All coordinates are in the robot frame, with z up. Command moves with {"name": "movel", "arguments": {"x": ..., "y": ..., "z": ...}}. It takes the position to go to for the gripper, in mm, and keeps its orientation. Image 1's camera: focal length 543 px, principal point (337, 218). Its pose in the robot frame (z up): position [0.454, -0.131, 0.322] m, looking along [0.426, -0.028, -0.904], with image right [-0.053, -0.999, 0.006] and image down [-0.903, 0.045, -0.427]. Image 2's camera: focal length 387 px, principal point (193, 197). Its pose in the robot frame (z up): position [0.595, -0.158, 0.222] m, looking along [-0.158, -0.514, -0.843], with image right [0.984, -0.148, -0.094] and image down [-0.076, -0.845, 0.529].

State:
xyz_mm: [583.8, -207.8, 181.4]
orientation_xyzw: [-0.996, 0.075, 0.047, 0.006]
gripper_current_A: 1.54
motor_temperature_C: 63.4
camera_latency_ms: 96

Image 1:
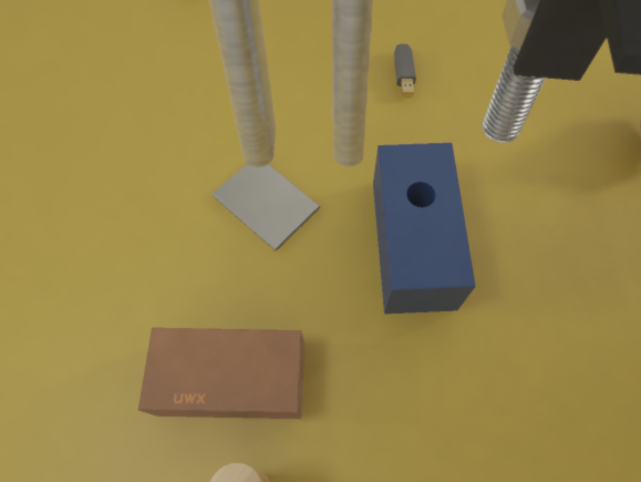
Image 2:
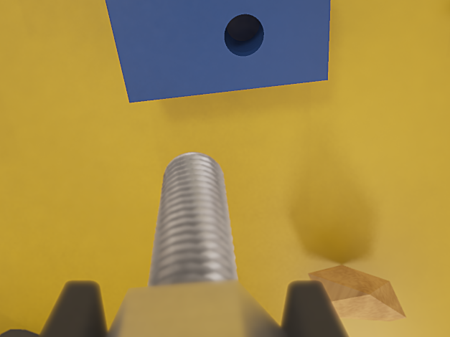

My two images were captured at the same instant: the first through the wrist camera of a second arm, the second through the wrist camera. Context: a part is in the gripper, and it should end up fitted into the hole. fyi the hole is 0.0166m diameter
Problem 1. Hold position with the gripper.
{"name": "movel", "arguments": {"x": 583.8, "y": -207.8, "z": 181.4}}
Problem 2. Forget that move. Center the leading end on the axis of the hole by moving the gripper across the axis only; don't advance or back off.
{"name": "movel", "arguments": {"x": 599.7, "y": -189.3, "z": 181.4}}
